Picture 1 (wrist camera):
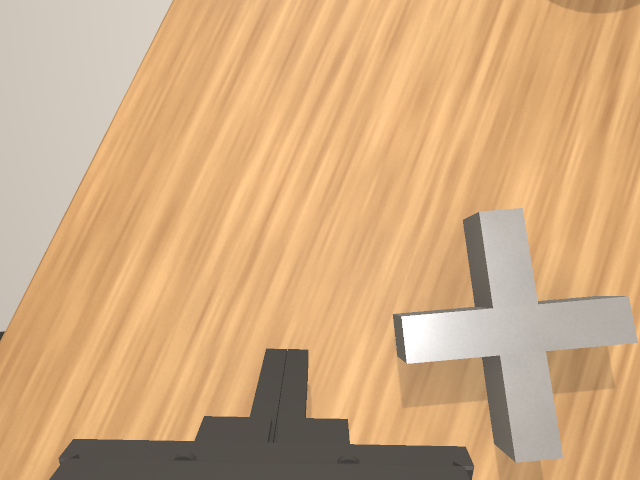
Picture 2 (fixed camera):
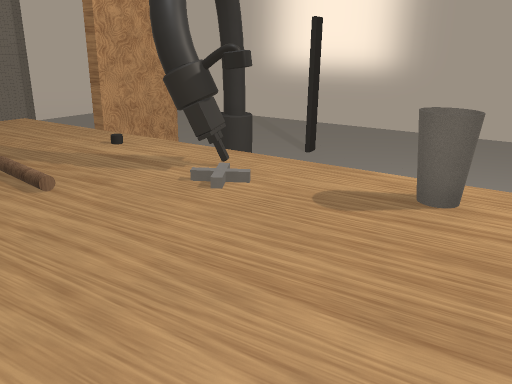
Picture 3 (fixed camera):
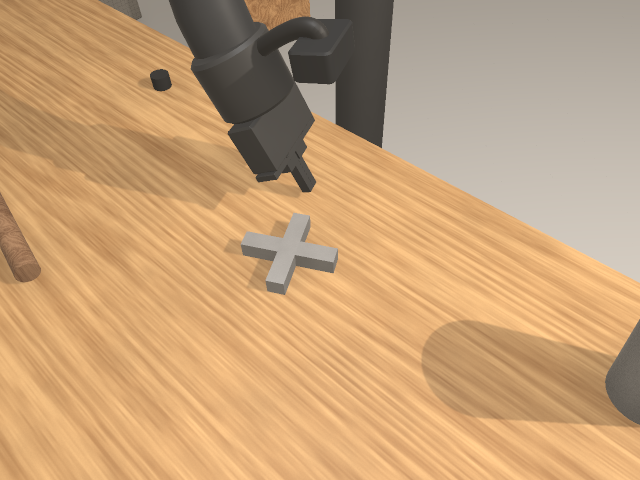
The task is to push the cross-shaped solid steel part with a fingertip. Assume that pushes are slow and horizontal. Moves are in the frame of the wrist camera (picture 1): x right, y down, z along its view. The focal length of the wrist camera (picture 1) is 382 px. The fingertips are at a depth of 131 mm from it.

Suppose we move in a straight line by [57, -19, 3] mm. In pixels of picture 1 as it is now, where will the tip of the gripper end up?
[452, 300]

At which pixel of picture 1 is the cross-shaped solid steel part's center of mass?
[508, 327]

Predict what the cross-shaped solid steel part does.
It slides, and turns clockwise by about 10° (seen from above).
